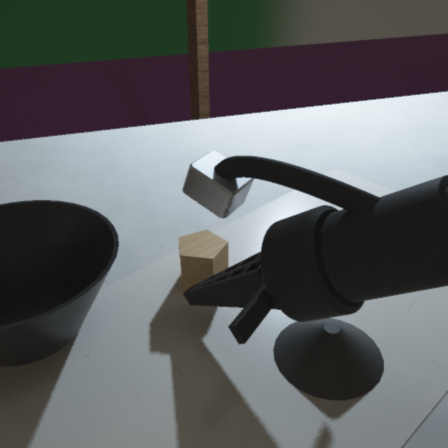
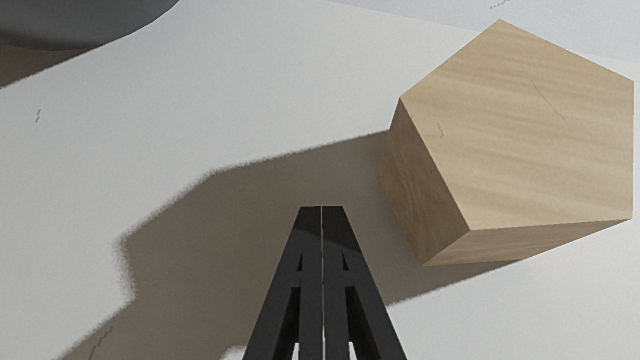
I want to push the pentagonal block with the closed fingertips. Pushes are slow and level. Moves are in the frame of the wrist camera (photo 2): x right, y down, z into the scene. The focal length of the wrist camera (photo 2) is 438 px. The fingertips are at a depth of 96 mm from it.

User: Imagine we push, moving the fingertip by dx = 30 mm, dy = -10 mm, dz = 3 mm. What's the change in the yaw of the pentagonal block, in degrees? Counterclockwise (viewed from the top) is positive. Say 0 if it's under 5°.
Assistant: 0

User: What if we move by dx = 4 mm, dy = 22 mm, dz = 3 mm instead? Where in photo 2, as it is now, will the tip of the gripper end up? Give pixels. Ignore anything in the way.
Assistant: (338, 319)

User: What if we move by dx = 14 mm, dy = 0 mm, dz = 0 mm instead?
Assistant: (384, 225)
